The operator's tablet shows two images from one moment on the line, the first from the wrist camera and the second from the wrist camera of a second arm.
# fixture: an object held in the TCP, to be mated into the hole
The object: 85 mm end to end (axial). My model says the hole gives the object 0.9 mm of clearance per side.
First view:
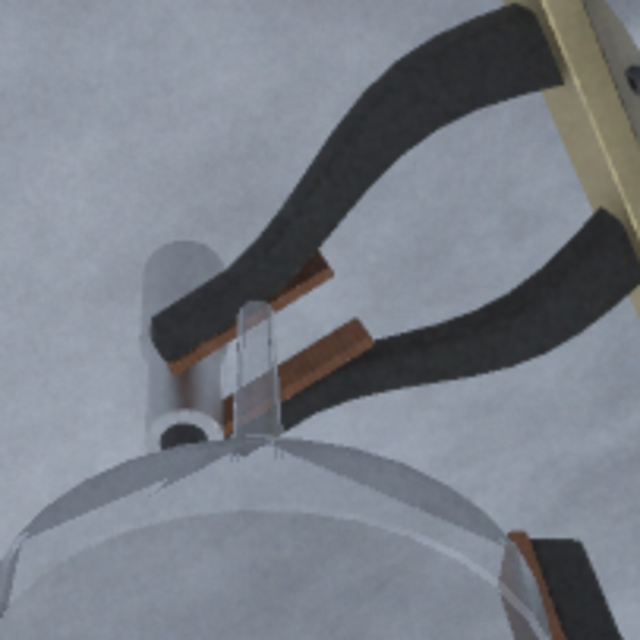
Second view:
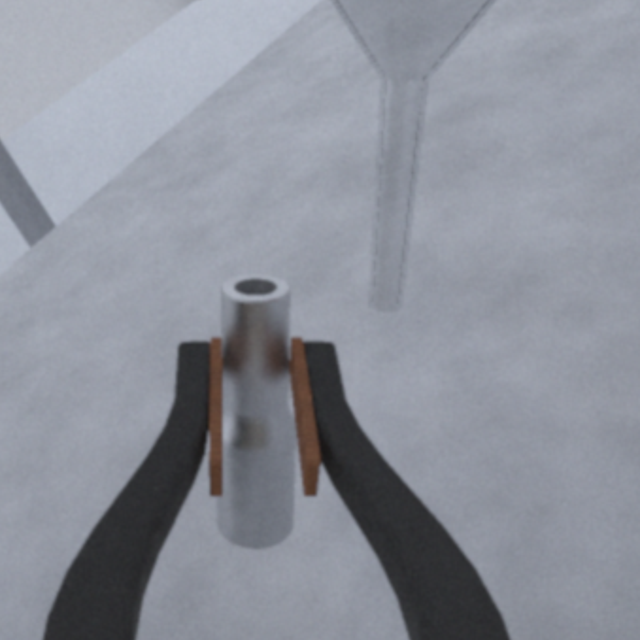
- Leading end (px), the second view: (384, 305)
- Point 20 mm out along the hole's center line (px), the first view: (184, 514)
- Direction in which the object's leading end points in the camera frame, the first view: [0.06, -0.62, 0.78]
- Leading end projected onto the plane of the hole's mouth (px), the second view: (381, 343)
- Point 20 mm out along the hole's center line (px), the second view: (255, 192)
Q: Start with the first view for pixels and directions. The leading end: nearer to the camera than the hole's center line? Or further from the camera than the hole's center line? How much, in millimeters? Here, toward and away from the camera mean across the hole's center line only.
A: Nearer, 30.3 mm
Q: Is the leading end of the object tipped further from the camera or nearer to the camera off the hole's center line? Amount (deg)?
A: 0°
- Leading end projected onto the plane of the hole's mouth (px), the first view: (254, 293)
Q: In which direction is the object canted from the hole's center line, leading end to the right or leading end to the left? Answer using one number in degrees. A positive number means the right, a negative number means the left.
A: 2
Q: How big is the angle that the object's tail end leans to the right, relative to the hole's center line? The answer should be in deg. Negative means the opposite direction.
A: -2
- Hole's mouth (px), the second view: (255, 287)
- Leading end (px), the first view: (256, 315)
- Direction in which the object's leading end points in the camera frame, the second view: [0.00, 0.93, 0.36]
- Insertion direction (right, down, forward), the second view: [0.02, 0.92, 0.40]
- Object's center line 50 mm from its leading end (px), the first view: (257, 518)
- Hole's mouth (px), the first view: (184, 443)
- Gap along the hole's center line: 7.2 mm
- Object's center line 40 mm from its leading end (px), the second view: (406, 56)
